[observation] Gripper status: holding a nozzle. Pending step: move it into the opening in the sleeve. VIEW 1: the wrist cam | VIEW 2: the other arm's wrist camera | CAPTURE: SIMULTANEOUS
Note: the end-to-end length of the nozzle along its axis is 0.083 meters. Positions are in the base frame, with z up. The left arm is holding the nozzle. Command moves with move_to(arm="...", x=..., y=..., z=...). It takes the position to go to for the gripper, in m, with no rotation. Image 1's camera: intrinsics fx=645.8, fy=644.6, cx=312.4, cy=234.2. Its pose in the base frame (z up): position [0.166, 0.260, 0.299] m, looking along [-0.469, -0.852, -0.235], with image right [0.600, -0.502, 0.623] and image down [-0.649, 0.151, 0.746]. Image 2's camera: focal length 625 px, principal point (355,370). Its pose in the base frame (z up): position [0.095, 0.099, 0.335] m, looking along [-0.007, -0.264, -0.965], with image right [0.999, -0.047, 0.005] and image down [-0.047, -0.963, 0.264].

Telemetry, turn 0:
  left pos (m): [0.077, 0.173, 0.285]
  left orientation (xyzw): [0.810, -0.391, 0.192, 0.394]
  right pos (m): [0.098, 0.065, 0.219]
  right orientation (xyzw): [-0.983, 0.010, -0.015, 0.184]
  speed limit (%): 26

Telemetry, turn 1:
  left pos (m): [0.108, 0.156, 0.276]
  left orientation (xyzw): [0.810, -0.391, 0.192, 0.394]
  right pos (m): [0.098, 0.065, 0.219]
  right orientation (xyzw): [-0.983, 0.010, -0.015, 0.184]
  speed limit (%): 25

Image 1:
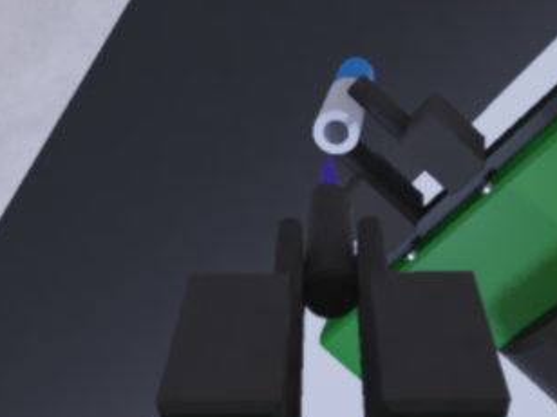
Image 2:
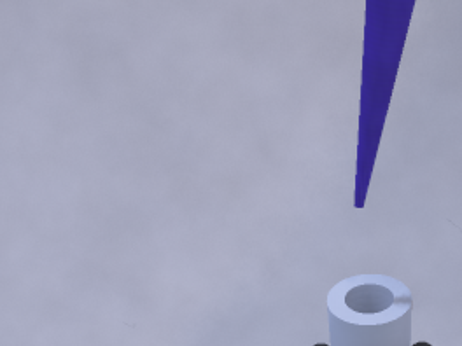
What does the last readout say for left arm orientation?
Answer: [0.810, -0.391, 0.192, 0.394]
